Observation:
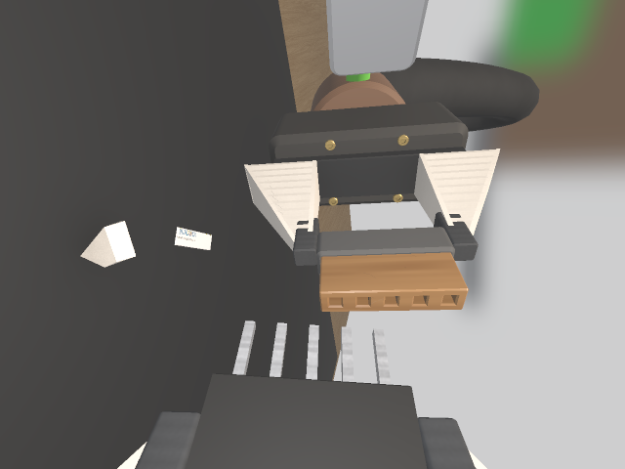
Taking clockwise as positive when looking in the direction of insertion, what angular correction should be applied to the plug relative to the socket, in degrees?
-8°
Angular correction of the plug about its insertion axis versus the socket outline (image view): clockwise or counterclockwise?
counterclockwise
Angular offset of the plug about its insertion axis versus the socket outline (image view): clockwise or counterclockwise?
clockwise
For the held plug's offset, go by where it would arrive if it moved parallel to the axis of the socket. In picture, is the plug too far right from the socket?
No
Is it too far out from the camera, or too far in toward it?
Too far in toward the camera, 5.5 mm.
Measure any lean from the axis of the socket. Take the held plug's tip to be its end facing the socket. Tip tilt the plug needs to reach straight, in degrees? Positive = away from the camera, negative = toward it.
+5°
